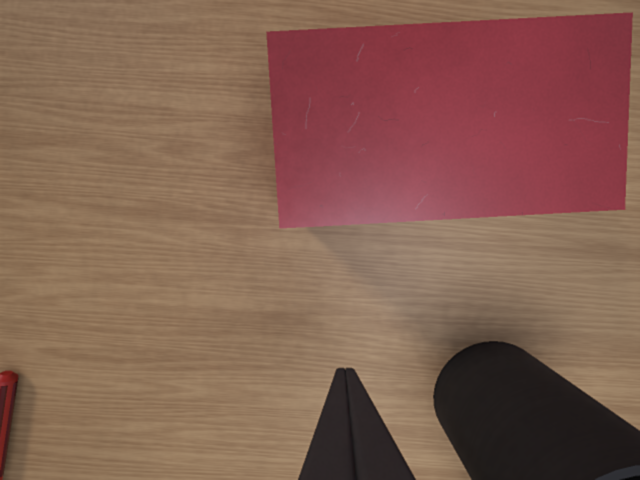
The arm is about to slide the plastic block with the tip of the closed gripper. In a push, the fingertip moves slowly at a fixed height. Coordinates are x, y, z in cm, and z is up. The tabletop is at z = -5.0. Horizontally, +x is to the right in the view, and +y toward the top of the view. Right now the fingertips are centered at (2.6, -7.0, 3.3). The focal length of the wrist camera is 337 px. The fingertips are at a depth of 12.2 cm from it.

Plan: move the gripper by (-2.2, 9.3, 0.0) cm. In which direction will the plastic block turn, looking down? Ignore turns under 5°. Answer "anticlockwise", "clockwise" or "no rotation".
clockwise

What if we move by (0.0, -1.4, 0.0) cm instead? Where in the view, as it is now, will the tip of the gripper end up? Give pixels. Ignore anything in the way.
(344, 408)

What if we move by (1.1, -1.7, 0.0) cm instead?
(373, 417)
